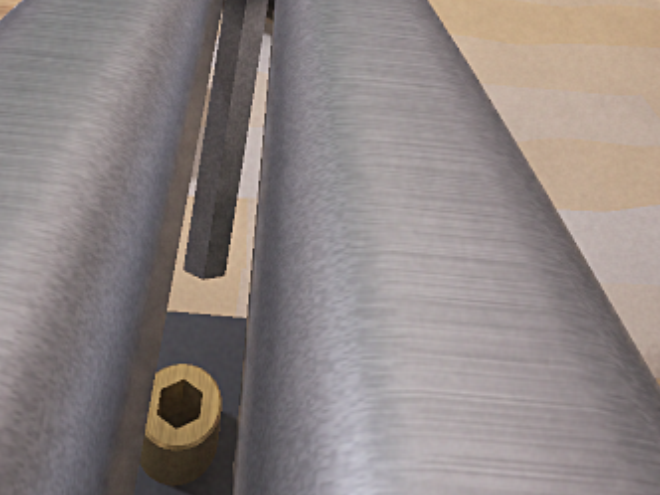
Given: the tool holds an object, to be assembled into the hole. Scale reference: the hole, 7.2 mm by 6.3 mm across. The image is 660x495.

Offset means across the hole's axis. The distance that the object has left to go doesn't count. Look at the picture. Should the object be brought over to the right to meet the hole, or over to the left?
left

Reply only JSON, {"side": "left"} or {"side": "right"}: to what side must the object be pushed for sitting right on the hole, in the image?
{"side": "left"}

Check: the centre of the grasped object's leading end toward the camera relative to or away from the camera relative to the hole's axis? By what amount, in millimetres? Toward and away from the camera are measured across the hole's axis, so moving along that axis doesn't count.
Away, 5 mm

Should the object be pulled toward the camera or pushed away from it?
pulled

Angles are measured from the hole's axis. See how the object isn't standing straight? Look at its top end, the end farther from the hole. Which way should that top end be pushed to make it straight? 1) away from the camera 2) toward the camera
2

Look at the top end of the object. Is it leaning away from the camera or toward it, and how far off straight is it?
Away from the camera, 23 degrees

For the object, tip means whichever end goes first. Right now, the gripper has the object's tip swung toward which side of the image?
Left

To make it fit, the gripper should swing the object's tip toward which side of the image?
Right

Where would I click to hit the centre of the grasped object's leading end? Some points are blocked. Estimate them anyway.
(204, 268)

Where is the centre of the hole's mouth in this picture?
(180, 403)

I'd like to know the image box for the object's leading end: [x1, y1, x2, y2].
[186, 258, 223, 279]

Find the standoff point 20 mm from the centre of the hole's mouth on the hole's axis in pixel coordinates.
(186, 313)

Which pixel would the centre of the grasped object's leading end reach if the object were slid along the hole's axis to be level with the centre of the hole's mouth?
(195, 372)
